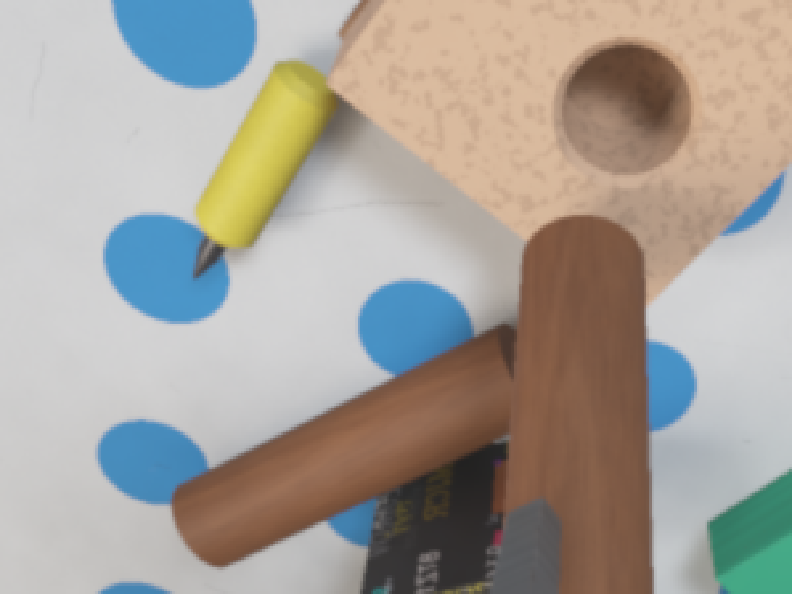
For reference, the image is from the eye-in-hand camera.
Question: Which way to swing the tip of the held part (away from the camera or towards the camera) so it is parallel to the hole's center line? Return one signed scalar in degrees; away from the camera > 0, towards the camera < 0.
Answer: 11.7
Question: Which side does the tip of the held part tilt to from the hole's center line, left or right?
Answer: right
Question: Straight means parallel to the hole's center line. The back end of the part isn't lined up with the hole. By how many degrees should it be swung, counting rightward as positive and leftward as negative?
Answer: +2.7°
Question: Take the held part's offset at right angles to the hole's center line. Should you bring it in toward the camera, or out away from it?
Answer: In toward the camera
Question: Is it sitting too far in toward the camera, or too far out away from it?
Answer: Too far out away from it
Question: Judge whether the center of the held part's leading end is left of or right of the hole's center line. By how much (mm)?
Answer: left, 9.5 mm
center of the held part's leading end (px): (583, 266)
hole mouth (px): (627, 115)
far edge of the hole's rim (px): (631, 179)
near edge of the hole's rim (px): (623, 47)
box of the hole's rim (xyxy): [561, 47, 692, 179]
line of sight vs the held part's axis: 39.4 degrees
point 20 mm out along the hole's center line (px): (633, 164)
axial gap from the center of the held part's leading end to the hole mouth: 9.1 mm
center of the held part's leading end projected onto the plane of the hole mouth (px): (582, 242)
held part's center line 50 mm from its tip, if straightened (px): (589, 430)
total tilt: 12.0 degrees
